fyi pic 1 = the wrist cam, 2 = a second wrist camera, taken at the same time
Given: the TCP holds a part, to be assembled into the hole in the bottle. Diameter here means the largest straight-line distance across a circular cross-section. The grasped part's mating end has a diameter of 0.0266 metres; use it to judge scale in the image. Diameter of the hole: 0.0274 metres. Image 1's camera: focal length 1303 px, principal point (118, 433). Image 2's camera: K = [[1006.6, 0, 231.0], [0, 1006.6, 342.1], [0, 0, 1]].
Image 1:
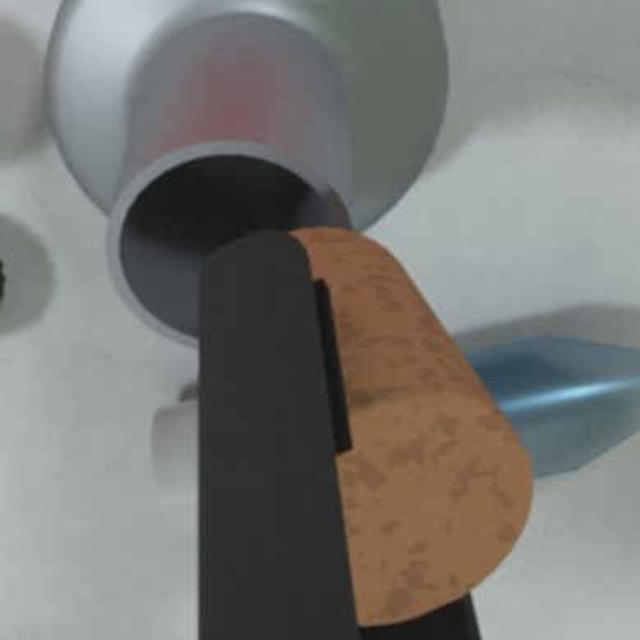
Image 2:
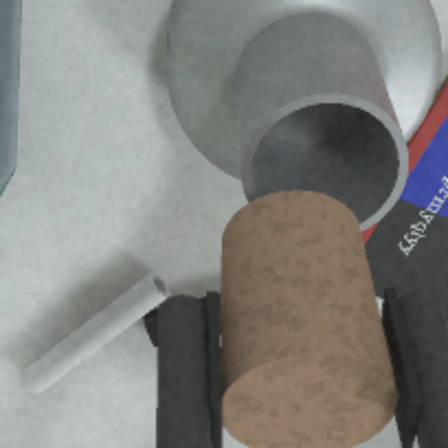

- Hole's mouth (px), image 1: (228, 253)
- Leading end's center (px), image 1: (309, 325)
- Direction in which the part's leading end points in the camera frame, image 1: [-0.07, -0.55, 0.83]
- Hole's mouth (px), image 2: (324, 171)
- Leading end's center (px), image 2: (291, 242)
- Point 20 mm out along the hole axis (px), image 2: (337, 230)
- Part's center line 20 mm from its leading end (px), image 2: (300, 327)
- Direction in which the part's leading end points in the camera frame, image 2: [-0.04, -0.78, 0.62]
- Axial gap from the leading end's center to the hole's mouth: 11.4 mm
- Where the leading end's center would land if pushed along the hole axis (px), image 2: (286, 208)
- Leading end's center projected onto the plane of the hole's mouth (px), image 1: (309, 272)

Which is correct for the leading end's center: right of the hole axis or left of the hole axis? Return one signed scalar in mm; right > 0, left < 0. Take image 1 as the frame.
10.1

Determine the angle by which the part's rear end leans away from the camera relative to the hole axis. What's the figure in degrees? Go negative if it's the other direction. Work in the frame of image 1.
-6

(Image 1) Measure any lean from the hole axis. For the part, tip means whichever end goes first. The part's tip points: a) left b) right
a

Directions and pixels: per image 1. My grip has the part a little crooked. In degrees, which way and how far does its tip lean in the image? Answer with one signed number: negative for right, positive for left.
11°

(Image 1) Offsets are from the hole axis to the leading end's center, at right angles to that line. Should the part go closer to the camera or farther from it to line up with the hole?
Closer

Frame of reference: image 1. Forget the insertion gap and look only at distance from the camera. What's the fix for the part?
Move it toward the camera.
